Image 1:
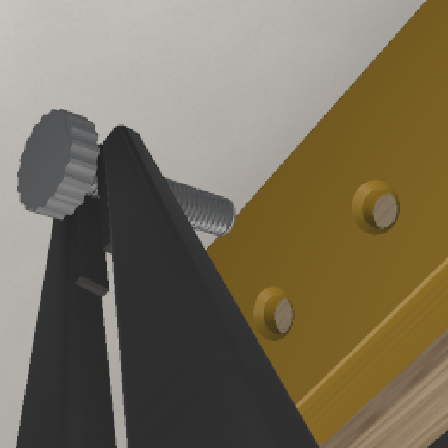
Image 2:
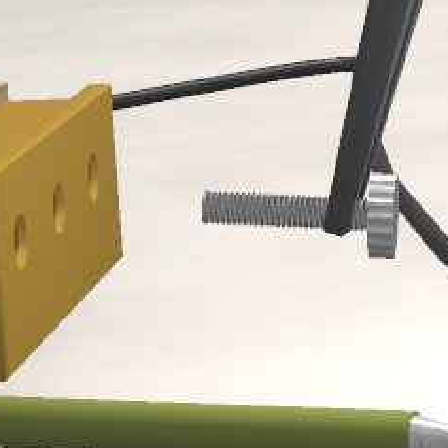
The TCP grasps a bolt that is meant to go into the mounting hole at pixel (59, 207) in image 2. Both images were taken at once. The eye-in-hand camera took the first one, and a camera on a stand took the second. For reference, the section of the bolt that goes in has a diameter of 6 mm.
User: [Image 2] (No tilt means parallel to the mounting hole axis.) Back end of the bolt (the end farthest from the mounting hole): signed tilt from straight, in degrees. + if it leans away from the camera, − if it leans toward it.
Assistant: 3°
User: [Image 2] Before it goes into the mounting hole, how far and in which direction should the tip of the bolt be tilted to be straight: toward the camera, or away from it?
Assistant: 3° away from the camera
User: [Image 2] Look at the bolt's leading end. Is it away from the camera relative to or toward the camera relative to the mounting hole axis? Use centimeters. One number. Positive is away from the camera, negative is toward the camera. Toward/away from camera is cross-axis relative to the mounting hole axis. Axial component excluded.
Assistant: 1.3
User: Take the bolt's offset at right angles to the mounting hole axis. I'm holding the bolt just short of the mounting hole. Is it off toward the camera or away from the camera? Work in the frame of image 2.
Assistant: It's off away from the camera.
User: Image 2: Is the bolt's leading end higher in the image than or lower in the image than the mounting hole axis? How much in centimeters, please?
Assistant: lower, 0.1 cm
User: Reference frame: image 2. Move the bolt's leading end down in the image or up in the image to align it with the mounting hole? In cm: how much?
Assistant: up, 0.1 cm
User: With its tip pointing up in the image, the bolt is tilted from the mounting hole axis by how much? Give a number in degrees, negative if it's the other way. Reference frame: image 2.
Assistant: 4
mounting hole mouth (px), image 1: (374, 207)
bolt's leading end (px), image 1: (223, 217)
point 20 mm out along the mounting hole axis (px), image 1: (295, 178)
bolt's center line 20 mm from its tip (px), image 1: (119, 183)
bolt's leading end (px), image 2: (204, 206)
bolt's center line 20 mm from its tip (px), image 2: (319, 212)
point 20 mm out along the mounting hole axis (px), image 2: (174, 204)
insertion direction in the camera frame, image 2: [-0.98, 0.05, 0.19]
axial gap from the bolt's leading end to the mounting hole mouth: 2.3 cm
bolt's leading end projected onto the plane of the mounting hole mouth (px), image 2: (77, 210)
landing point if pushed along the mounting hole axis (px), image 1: (314, 244)
